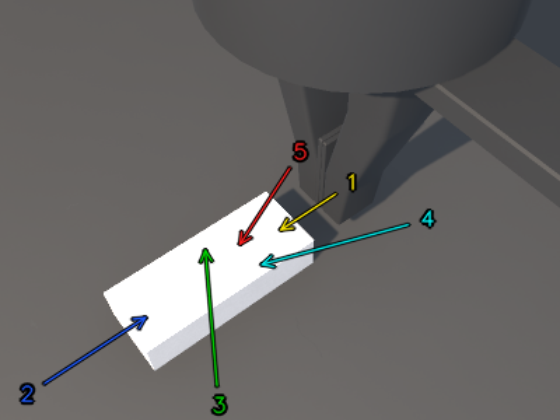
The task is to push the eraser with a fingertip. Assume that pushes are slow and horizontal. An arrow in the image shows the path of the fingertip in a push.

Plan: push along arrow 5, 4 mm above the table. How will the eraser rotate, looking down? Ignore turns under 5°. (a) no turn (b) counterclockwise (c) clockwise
a
